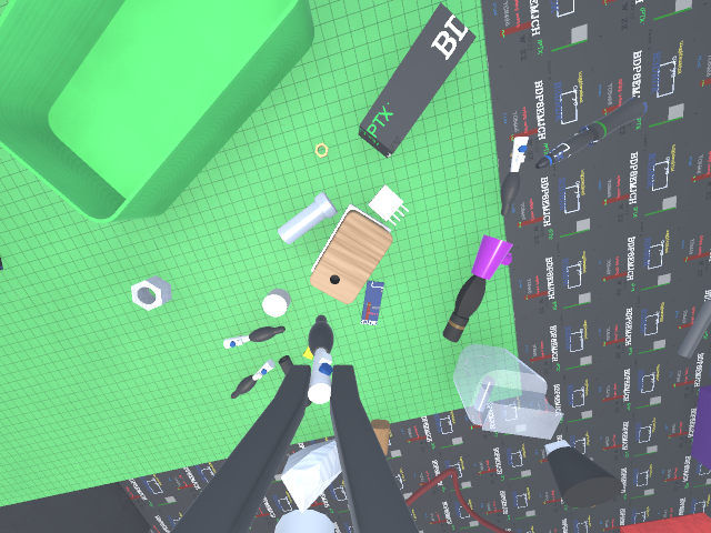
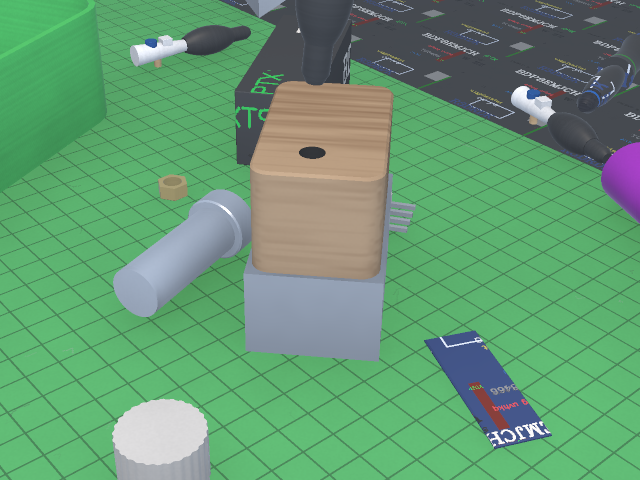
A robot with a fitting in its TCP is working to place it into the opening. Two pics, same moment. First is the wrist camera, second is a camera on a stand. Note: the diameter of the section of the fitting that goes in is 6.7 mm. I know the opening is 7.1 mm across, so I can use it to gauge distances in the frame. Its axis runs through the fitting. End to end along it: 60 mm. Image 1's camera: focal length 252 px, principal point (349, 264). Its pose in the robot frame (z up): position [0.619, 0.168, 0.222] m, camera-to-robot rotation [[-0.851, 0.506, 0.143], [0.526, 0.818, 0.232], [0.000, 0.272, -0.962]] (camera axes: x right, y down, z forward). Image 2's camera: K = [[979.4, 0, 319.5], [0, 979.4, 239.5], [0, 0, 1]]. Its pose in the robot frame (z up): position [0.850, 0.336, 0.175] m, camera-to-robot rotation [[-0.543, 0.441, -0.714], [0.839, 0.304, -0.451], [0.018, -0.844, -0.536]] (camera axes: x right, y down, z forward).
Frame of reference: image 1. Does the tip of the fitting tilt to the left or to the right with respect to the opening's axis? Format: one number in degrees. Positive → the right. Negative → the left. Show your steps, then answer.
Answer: Tip at (321, 318)
50 mm back along its center line: (320, 375)
If it were straight, that would be at (308, 375)
The difference has a component of 12.2 px to the right
At about 2.42 px/mm, that's 12.2 / 2.42 = 5.0 mm
Its rear end leans asin(5.0 / 50) = 6° that way, so its tip points to the left
Answer: -6

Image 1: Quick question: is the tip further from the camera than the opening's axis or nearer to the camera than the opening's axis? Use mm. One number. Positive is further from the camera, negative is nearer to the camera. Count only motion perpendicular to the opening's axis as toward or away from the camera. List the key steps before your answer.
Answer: Image 1: tip at (321, 318), opening at (334, 279)
Image 2: tip at (314, 82), opening at (312, 152)
Let g be the gap along the axis, d the offset away from image 1's camera, and s the offset to the right in image 1
s ≈ -3.7 mm
In image 1 it looks 24.2 mm out along the axis: 0.33 g + 0.94 d + 0.03 s = 24.2
In image 2 it looks 16.4 mm out along the axis: 0.89 g - 0.45 d + 0.11 s = 16.4
Solving: g = 27.1 mm, d = 16.3 mm
Answer: 16.3
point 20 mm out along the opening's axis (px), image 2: (313, 81)
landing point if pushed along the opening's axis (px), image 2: (312, 183)
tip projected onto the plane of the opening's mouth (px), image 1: (325, 299)

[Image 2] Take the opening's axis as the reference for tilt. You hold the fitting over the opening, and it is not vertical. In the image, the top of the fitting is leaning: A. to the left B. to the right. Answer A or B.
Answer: B

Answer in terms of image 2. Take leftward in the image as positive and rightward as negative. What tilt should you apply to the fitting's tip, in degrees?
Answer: -5°
